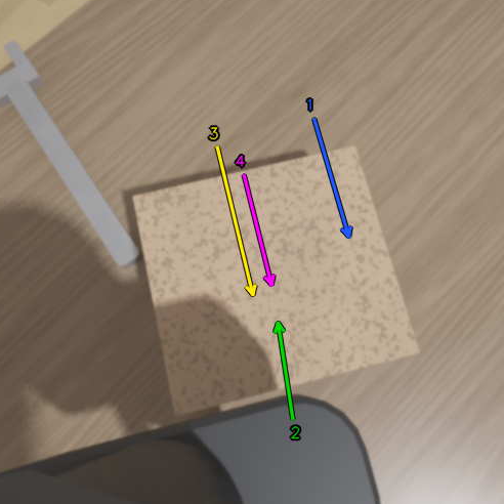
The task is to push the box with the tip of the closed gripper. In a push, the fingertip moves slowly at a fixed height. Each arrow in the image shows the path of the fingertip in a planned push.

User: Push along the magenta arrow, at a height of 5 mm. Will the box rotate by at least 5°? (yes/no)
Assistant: no

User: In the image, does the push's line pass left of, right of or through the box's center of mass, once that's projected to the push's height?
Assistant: Through it

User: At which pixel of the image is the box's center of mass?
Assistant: (271, 284)

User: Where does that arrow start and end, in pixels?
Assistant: From (244, 175) to (271, 284)
